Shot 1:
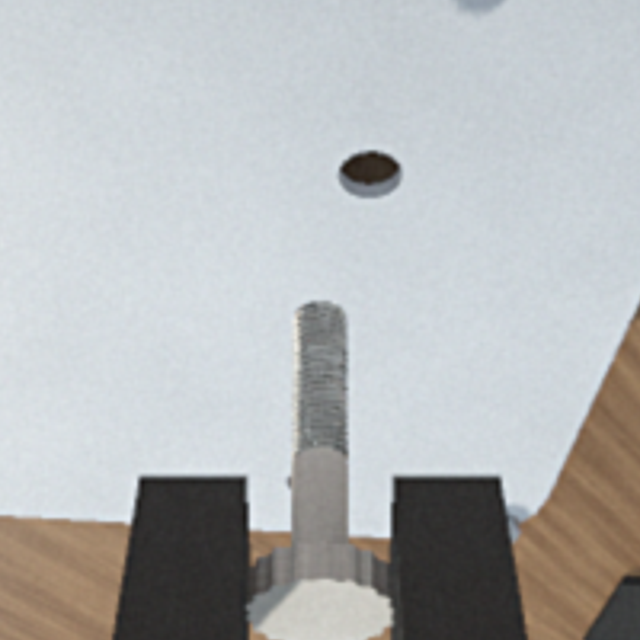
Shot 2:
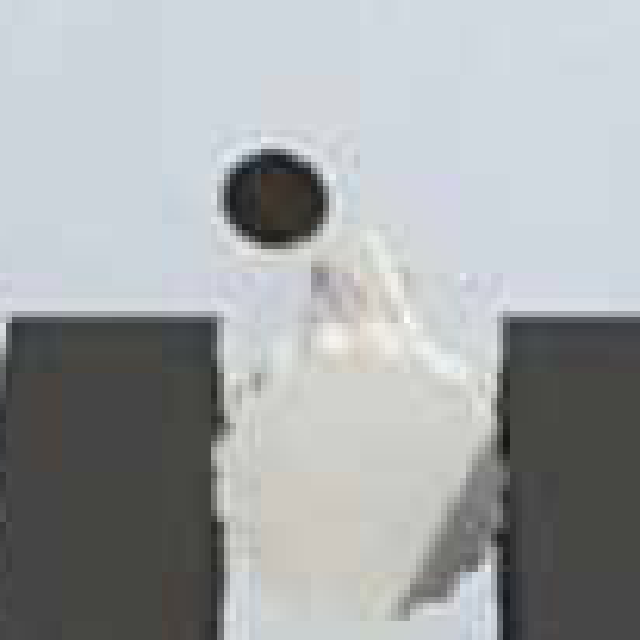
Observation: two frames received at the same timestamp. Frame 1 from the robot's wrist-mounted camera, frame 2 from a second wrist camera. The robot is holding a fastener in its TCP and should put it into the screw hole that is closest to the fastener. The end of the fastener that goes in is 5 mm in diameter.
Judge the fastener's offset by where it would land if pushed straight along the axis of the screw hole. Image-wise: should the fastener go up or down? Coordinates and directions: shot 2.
Down

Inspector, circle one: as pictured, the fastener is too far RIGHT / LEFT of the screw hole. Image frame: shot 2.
Right

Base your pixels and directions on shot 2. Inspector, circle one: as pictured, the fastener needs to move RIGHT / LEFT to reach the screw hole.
Left

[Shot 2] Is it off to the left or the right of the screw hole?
right
